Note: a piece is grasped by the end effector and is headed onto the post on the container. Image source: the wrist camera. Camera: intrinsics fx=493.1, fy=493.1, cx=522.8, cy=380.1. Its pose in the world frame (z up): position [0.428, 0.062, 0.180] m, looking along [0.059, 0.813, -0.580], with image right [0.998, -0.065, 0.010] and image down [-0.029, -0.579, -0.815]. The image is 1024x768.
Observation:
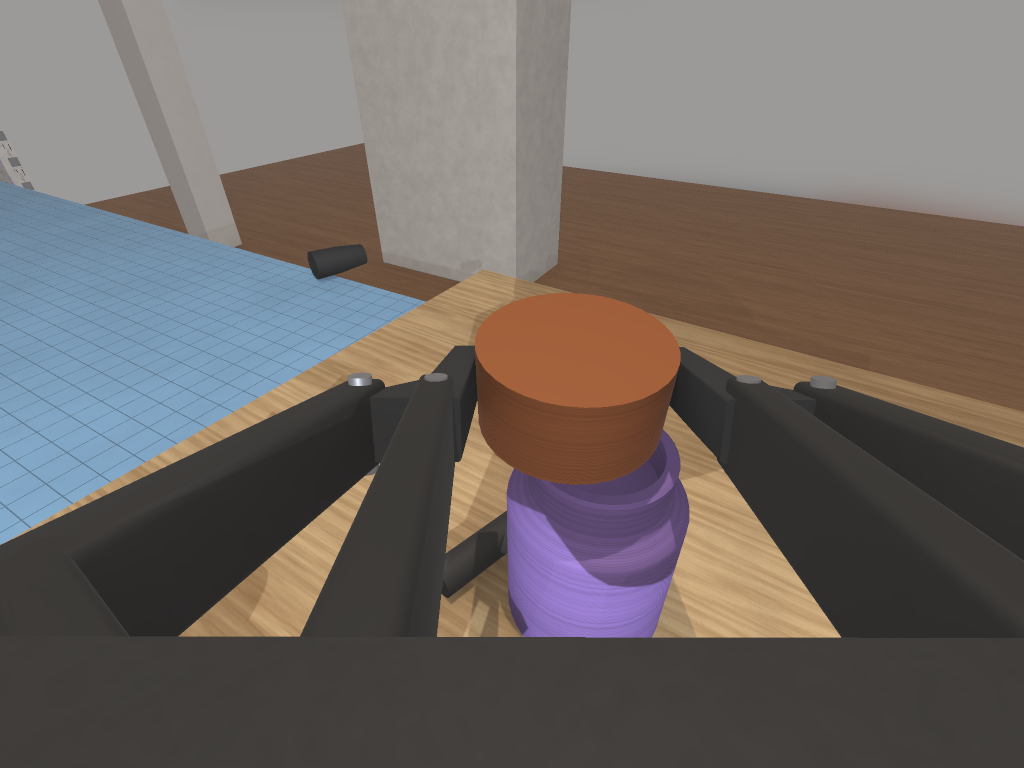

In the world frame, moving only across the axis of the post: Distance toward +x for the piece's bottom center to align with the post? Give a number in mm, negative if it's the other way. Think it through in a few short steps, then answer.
Move to the right ≈ 11.0 mm, along [0.97, -0.24, 0.00]
Move further from the camera ≈ 1.9 mm, along [0.24, 0.97, 0.00]
x: 11.0 × 0.97 + 1.9 × 0.24 = 11.1 mm
So: 11.1

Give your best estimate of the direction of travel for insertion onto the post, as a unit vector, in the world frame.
[0.00, 0.00, -1.00]

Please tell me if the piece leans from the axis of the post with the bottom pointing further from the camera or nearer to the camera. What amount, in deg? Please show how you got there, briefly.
If it were straight, the piece would be seen about 51° from end-on
It's seen about 48° from end-on
Its top leans 51 - 48 = 3° nearer to the camera, so its bottom points further from the camera
So: further, 3°

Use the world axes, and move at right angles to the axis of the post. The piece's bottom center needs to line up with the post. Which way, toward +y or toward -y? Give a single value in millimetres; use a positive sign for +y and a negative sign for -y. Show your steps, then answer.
Move to the right ≈ 11.0 mm, along [0.97, -0.24, 0.00]
Move further from the camera ≈ 1.9 mm, along [0.24, 0.97, 0.00]
y: 11.0 × -0.24 + 1.9 × 0.97 = -0.8 mm
So: -0.8

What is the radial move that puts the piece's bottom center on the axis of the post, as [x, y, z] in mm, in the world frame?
[11.2, -0.8, 0.0]

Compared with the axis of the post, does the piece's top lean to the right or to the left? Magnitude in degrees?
right, 1°

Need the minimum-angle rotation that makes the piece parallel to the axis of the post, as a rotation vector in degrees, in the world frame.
[-3, 0, 0]
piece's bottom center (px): (569, 414)
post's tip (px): (603, 448)
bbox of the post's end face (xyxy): [530, 403, 677, 504]
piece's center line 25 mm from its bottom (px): (576, 342)
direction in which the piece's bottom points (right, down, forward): [-0.02, 0.79, 0.61]
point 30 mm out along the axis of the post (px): (614, 365)
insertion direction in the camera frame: [-0.01, 0.81, 0.58]
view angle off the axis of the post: 48°

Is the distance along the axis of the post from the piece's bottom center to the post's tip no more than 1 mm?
no
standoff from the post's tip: 12.9 mm
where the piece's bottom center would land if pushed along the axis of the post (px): (566, 447)
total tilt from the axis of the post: 3°
